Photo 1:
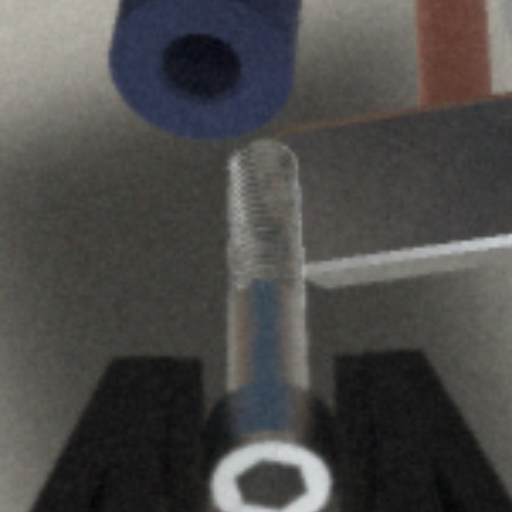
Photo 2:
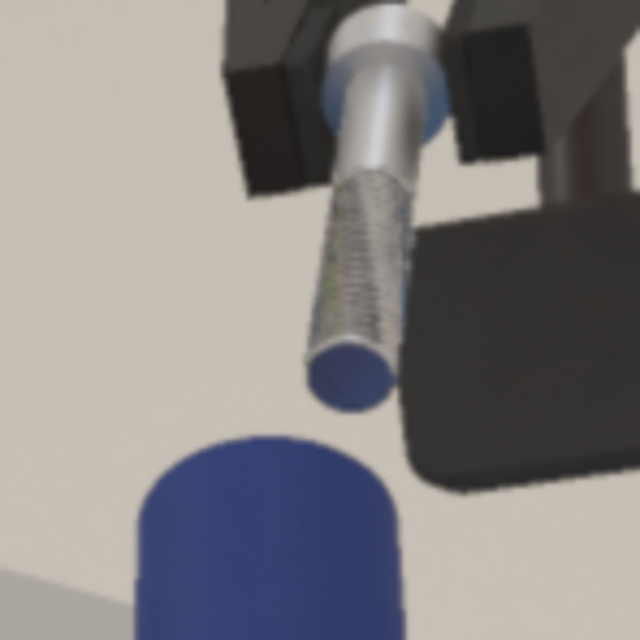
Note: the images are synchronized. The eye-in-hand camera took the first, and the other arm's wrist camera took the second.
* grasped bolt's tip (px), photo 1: (263, 165)
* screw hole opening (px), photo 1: (201, 69)
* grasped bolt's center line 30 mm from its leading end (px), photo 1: (269, 407)
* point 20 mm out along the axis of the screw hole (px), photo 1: (175, 229)
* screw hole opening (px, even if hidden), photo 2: (268, 531)
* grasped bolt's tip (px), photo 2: (349, 378)
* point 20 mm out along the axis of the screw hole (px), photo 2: (263, 311)
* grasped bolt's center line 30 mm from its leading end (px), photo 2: (384, 117)
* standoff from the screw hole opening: 9.0 mm
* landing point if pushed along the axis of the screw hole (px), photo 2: (355, 483)
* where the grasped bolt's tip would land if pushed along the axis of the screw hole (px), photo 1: (271, 96)

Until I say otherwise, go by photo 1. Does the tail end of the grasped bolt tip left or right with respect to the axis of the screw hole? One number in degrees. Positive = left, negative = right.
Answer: -4

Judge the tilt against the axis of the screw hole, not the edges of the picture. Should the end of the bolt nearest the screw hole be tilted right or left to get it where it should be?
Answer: right

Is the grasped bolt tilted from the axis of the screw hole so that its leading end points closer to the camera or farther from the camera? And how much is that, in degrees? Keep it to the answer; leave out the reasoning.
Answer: farther, 7 degrees

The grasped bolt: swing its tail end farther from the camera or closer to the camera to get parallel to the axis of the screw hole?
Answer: farther

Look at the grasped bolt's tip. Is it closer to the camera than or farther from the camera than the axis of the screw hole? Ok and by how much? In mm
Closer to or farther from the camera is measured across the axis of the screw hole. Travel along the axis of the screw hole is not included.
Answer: farther, 1.8 mm

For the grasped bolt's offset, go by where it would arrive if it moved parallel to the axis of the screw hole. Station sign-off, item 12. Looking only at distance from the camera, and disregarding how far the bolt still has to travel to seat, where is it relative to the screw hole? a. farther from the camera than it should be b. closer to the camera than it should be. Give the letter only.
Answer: a

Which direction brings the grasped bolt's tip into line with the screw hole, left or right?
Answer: left

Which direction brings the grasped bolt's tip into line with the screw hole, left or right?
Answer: left

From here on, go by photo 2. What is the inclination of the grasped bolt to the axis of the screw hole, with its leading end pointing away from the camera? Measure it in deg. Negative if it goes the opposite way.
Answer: -6

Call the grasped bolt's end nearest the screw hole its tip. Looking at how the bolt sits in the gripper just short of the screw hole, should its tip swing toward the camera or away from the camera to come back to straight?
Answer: Its tip should swing 6° away from the camera.
